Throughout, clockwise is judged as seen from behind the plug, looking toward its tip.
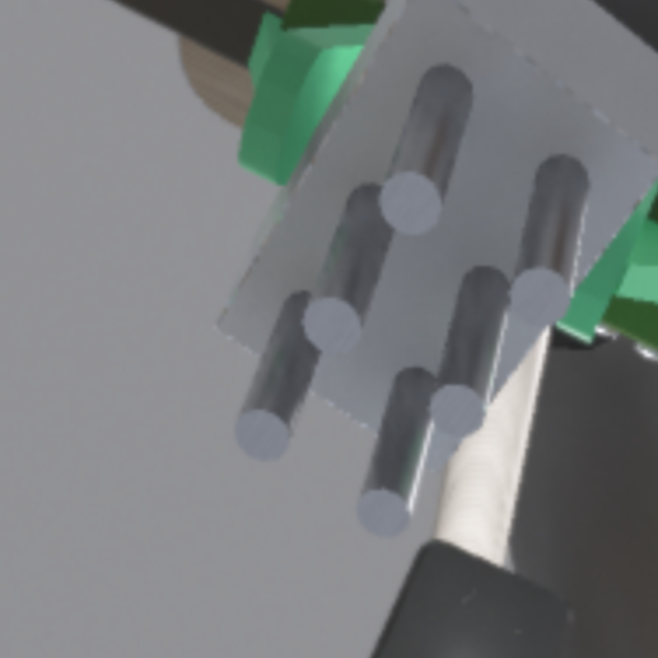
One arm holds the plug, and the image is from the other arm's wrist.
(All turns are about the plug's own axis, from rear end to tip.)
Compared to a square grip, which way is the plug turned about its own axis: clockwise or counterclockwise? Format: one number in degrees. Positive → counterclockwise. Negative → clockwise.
+13

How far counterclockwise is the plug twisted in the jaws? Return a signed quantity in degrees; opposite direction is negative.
+13
